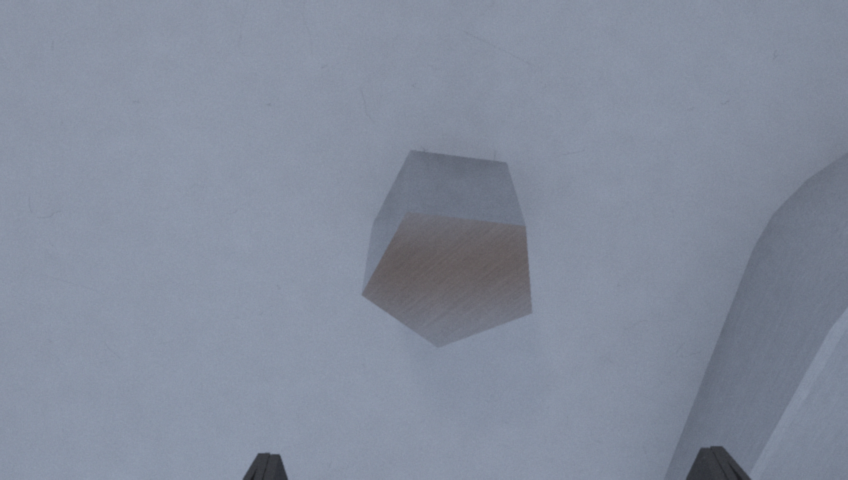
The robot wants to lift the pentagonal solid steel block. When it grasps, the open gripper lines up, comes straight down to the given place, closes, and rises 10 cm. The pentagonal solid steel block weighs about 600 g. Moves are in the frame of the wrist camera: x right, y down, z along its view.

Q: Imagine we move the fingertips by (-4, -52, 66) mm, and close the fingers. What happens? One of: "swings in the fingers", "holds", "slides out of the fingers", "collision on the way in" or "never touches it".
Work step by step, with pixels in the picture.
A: Open fingertips: (329, 234) and (573, 229)
Their height above the table: 15 mm
Way in: clear.
The fingers overlap it by 25 mm from their tips.
Width at the pads: 51 mm
Once gripped, the pads press on it about 5° from head-on.
Weight: about 600 g
Center of mass: (450, 244), 3 mm horizontally from the middle of where it's gripped
The pads can hold that.
Answer: holds

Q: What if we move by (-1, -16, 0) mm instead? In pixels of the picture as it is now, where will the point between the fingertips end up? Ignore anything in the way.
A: (483, 397)

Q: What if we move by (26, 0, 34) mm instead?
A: (566, 417)

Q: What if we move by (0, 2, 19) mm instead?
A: (477, 448)

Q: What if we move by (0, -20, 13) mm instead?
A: (479, 364)

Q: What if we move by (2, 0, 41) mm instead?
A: (477, 408)
